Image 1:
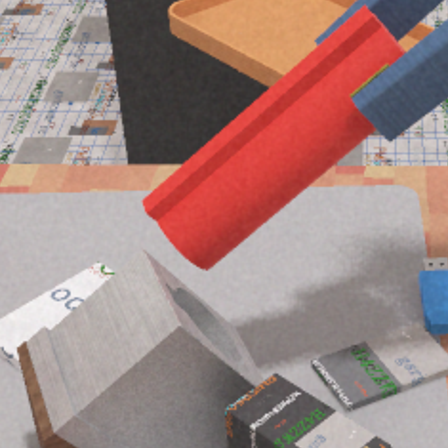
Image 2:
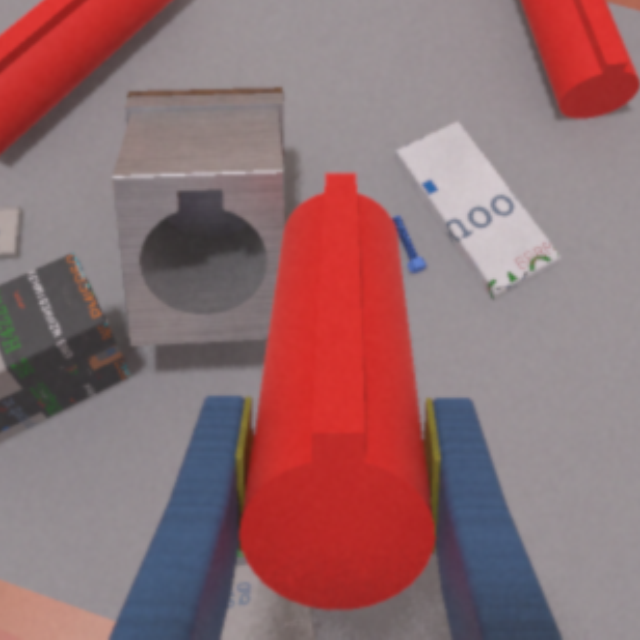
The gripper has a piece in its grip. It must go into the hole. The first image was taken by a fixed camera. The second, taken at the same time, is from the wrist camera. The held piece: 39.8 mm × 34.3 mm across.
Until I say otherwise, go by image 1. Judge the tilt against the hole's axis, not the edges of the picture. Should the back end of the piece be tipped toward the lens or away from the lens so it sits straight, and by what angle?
Away from the lens, 7°
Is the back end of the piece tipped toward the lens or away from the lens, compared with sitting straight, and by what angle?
Toward the lens, 7°
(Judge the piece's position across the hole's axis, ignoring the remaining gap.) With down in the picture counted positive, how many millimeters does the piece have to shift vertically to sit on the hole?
33.7 mm
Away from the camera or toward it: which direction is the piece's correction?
Toward the camera.
